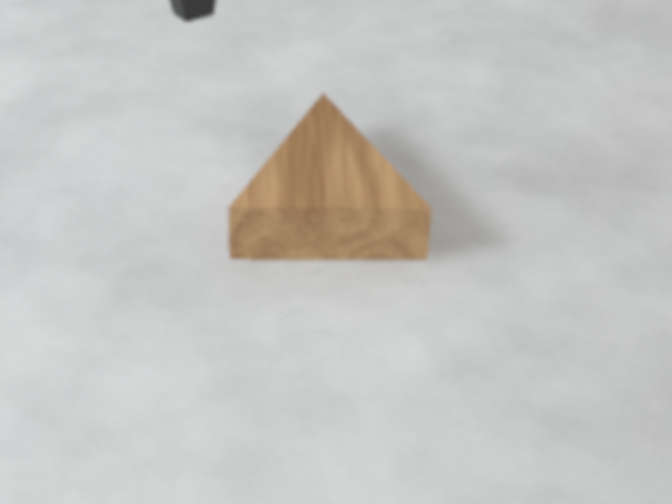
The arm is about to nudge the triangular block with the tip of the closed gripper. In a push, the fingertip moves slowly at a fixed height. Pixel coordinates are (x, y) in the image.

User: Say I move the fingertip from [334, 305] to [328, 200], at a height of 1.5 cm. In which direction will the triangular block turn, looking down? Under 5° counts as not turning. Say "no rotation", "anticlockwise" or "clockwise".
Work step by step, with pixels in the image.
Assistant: In the image, it goes mostly up.
The center of mass is at [326, 191]. Projected to the push's height, it's at [327, 178].
The push's line passes through the center of mass.
Pushing up, through the center of mass, slides it with almost no turn.
Answer: no rotation
